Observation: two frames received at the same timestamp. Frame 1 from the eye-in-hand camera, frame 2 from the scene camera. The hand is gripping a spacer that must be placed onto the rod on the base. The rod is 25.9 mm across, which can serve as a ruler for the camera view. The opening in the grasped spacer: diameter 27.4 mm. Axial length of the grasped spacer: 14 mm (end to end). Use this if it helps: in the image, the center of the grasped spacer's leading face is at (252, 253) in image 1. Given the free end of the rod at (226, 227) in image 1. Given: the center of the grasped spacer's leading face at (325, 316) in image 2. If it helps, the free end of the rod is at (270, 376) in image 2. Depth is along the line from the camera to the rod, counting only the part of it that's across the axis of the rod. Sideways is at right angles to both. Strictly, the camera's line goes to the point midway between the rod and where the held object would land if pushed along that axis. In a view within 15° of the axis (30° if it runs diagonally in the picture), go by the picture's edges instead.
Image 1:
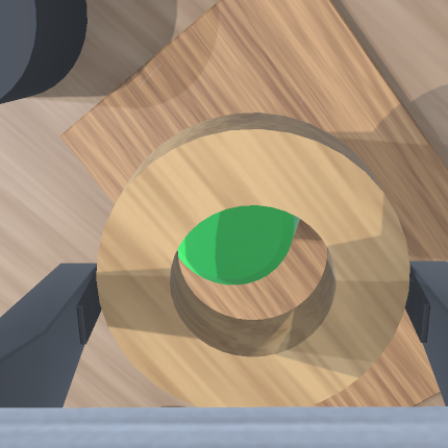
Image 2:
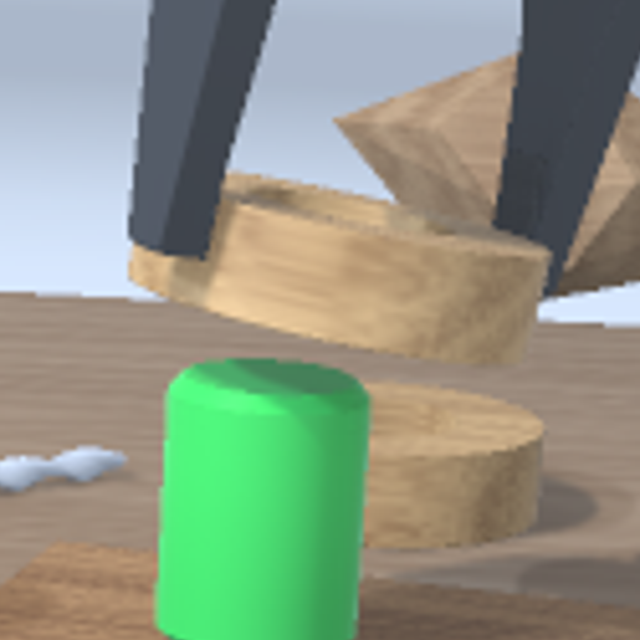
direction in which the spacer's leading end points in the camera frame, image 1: [0.01, -0.37, 0.93]
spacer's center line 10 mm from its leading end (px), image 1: (252, 275)
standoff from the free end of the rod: 0.0076 m

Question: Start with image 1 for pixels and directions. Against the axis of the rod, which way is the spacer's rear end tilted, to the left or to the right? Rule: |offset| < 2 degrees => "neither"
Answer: right
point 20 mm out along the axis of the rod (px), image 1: (202, 261)

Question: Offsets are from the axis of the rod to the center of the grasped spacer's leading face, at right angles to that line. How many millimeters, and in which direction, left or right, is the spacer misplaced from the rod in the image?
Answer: 6.7 mm, right

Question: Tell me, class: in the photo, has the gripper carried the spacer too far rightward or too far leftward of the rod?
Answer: It has carried it too far rightward.
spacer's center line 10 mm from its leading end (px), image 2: (342, 239)
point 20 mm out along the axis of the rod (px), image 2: (280, 220)
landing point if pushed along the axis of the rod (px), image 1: (259, 240)
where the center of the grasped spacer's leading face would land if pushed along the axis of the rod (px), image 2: (321, 375)

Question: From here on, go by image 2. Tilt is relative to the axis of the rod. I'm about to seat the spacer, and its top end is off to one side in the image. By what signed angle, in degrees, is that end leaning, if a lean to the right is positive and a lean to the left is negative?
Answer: 9°
